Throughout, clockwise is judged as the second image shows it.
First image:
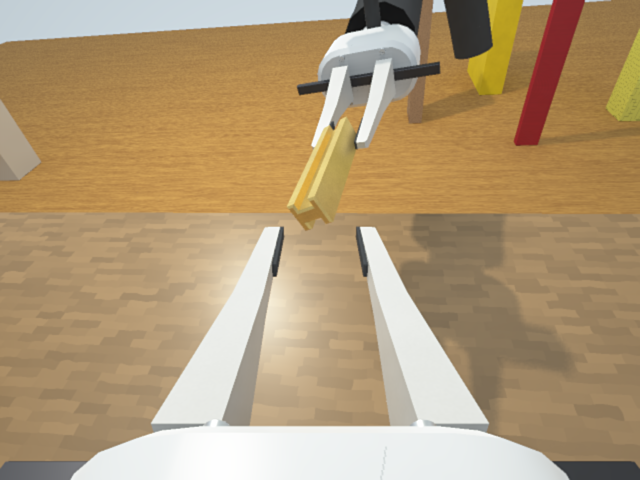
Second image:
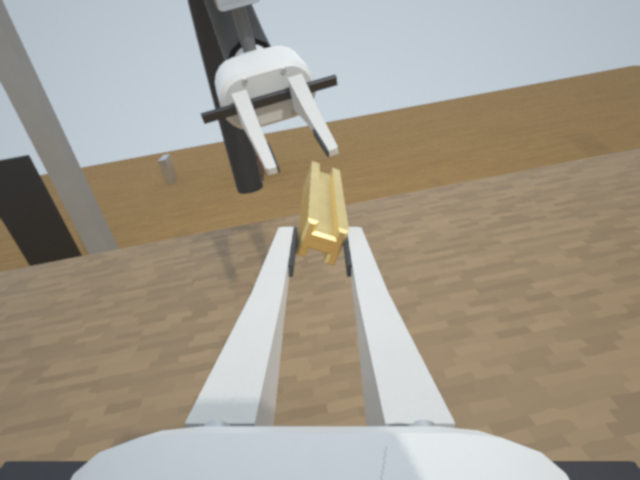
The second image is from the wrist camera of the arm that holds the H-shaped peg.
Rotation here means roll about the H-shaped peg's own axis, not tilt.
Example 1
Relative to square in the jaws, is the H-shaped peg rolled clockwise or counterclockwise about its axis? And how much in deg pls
19° clockwise

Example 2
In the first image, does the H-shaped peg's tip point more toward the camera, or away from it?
toward
